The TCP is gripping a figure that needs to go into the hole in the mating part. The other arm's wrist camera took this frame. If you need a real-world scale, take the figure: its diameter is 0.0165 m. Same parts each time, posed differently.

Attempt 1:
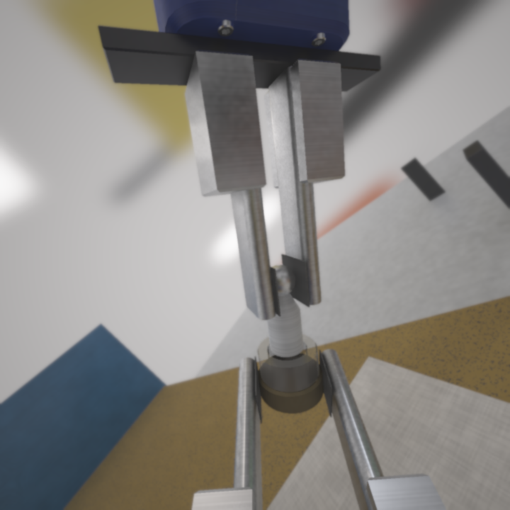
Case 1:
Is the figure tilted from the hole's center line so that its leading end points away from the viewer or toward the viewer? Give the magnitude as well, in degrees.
0 degrees

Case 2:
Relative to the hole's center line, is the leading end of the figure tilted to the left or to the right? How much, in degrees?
0 degrees

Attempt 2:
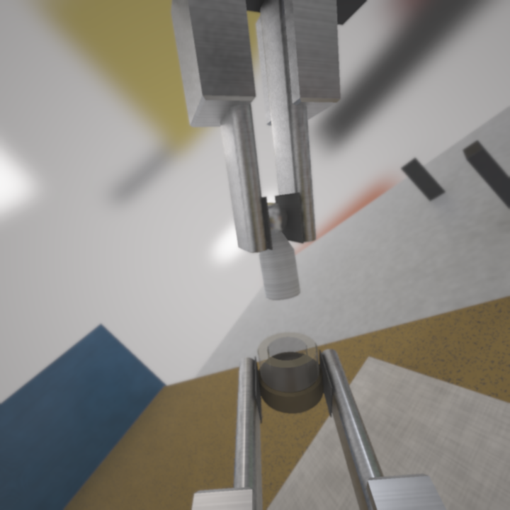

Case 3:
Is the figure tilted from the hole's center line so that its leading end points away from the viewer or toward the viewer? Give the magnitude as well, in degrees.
6 degrees toward

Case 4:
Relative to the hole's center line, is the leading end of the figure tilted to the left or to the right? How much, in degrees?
3 degrees right

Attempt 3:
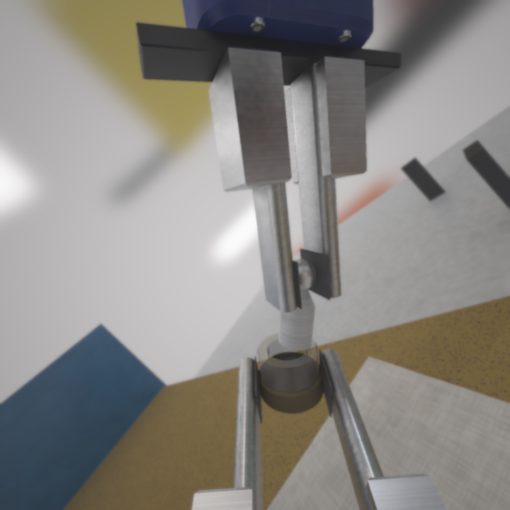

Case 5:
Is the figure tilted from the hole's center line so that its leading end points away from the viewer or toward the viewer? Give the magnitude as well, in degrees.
1 degree toward

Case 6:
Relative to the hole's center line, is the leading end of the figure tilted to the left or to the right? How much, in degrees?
10 degrees left
